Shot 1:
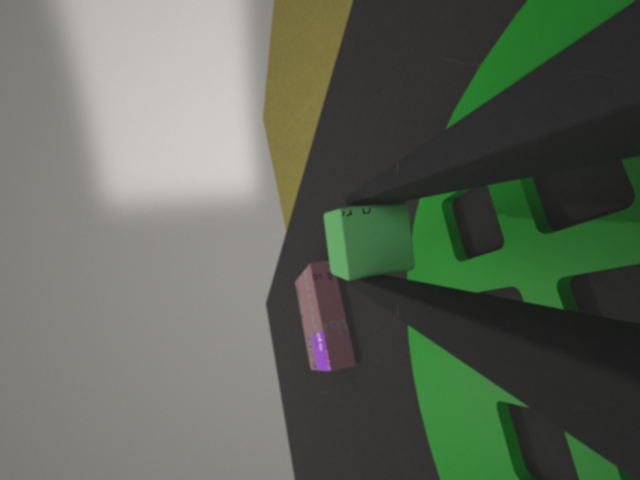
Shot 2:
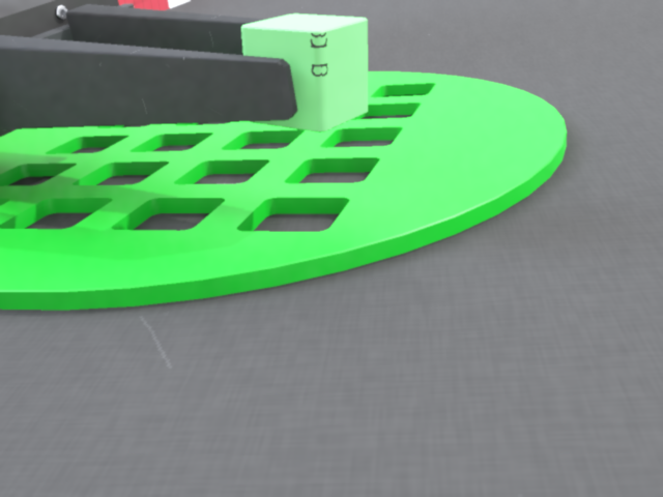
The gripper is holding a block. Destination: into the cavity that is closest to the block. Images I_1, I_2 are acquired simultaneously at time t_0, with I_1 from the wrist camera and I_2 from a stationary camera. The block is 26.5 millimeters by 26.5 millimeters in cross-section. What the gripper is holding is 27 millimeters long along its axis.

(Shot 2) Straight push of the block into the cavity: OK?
No. Swing the block's back end 4° left, pivoting on its leading end. Turn it 15° counterclockwise, as seen from its back end. Move the block 7.8 mm left and 2.5 mm away from the camera. Then guide it straight in.

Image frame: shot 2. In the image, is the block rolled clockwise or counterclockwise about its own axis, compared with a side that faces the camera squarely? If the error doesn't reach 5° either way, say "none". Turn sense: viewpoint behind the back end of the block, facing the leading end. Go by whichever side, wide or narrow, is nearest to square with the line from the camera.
Clockwise
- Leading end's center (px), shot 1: (396, 235)
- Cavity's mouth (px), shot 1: (469, 222)
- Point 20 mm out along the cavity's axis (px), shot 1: (428, 226)
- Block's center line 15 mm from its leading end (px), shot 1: (362, 240)
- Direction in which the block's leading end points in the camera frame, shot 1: [0.97, -0.13, 0.21]
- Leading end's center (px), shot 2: (308, 116)
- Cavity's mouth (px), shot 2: (294, 213)
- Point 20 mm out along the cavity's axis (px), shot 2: (286, 151)
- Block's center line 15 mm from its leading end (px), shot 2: (306, 64)
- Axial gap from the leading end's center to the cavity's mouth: 30.1 mm
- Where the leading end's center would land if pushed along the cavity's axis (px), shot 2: (320, 213)
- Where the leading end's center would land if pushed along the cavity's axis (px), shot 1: (457, 228)

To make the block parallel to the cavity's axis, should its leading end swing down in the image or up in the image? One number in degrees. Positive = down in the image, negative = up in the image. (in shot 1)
1
